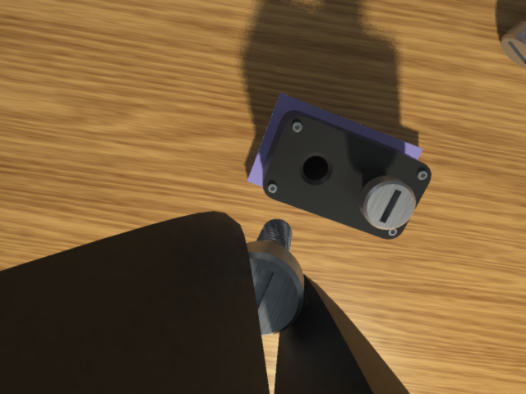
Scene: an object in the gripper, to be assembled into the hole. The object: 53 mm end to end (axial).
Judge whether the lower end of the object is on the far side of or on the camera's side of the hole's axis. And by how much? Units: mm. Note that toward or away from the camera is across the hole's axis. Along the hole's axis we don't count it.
Far side, 8.2 mm
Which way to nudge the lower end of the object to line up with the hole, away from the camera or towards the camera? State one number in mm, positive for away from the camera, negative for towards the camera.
-8.2
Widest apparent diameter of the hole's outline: 26 px
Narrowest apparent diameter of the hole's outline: 24 px
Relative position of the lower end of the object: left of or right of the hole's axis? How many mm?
Left, 23.7 mm
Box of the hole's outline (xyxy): [303, 156, 328, 181]
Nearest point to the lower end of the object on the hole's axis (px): (331, 196)
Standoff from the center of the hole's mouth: 41.7 mm
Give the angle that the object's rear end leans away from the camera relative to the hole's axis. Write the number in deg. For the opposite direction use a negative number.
-8.3
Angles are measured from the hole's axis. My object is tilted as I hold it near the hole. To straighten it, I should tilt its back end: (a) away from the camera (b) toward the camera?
a
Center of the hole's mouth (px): (316, 169)
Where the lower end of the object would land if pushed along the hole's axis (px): (274, 198)
